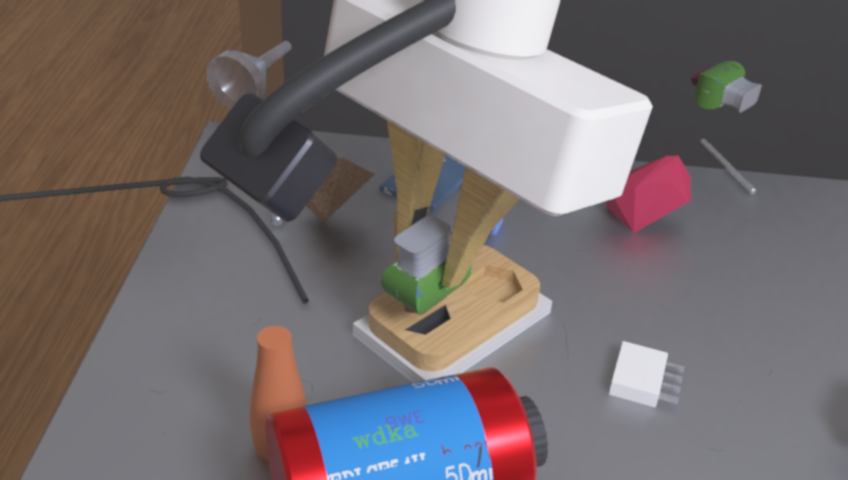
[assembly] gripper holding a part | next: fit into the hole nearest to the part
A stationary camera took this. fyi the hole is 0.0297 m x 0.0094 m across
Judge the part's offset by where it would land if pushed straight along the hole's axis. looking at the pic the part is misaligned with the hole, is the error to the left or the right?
to the left
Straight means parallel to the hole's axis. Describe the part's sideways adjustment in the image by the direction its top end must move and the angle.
Right, 7.1°
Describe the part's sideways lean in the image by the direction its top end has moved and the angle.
Left, 7.1°
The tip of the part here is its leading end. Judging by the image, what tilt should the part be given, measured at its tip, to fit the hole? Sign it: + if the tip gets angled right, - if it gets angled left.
-7.1°
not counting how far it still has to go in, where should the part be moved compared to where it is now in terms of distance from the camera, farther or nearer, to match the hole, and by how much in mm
nearer, 1.6 mm
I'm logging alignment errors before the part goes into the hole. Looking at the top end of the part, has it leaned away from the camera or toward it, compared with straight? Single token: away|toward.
toward
